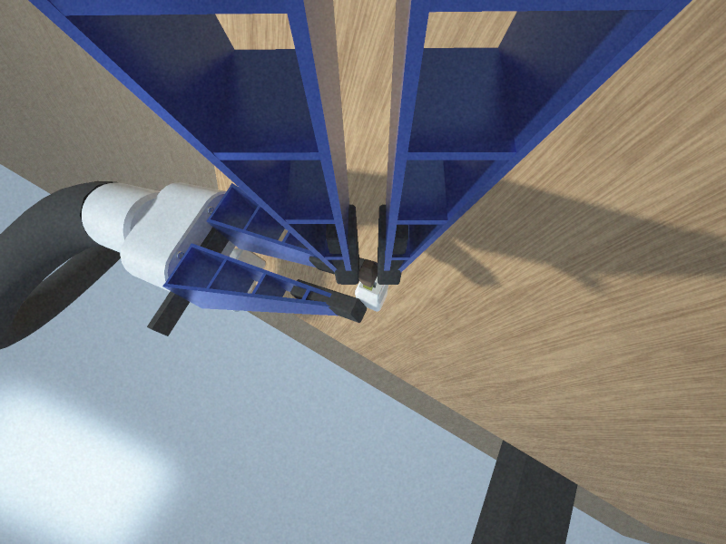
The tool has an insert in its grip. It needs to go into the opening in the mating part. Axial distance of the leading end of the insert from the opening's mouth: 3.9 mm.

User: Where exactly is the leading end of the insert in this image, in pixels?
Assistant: [368, 286]

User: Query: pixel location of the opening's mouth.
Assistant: [371, 283]

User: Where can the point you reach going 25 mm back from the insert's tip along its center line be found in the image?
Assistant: [368, 264]

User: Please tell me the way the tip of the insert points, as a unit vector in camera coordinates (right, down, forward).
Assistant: [0.02, 0.38, 0.92]

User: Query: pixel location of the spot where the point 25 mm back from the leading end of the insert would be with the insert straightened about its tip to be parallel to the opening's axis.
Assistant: [368, 266]

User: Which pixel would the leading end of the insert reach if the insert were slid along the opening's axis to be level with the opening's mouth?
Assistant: [368, 289]

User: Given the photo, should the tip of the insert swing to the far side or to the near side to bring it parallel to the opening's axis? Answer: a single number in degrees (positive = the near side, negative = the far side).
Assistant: -2

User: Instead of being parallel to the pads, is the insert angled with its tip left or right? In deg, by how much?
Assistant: 0°

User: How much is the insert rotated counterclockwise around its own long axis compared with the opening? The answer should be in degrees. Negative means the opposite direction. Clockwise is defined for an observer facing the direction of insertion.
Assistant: -1

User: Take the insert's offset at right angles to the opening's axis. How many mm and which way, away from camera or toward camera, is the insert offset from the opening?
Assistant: 3.0 mm toward the camera.

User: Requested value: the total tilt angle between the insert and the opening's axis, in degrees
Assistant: 2°
